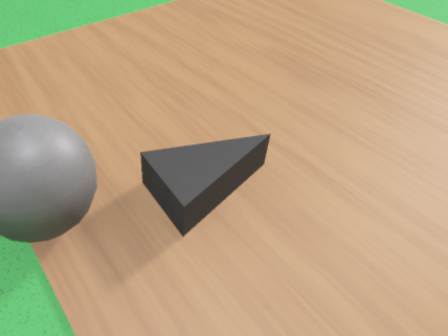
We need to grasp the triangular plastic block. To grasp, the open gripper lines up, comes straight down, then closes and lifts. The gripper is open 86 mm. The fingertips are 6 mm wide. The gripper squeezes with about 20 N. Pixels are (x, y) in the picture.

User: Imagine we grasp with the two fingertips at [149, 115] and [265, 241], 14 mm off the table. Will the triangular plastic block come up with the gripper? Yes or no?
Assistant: Yes
